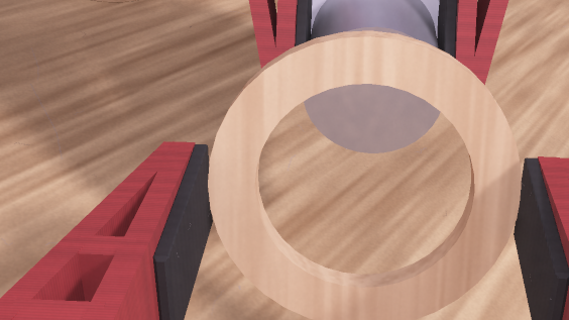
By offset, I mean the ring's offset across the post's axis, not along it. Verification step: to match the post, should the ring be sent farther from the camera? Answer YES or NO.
NO
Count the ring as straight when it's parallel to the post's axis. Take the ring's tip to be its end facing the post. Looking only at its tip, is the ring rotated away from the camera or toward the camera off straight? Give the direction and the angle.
Away from the camera, 10°
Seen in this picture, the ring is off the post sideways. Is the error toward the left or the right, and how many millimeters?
Toward the left, 1.4 mm
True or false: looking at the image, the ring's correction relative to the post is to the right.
True
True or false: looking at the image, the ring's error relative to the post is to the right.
False
